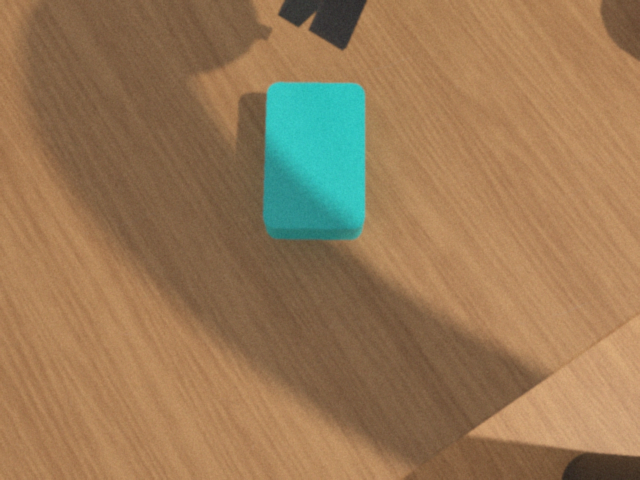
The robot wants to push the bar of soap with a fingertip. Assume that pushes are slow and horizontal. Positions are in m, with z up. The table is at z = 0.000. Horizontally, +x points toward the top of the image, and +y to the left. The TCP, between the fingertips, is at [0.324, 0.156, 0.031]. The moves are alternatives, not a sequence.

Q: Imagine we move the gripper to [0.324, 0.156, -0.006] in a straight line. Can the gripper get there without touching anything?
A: No

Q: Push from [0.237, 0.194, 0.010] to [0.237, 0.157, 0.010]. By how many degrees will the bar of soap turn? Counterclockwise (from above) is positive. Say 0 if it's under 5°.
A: 0

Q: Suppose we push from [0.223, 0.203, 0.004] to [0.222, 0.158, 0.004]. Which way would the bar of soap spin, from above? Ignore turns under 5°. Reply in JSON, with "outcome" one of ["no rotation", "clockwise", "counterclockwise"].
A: {"outcome": "counterclockwise"}

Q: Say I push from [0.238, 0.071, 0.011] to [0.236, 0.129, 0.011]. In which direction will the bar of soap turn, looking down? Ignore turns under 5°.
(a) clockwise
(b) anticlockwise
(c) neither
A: c

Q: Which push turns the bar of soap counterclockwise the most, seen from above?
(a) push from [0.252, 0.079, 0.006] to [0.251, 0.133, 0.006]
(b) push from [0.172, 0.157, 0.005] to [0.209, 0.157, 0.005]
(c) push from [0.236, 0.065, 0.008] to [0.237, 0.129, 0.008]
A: (a)

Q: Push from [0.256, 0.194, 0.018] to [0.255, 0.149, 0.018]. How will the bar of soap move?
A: It slides, and turns clockwise by about 25° (seen from above).

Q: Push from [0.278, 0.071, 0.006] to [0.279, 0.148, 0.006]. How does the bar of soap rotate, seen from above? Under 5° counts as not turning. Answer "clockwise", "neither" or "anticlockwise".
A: anticlockwise
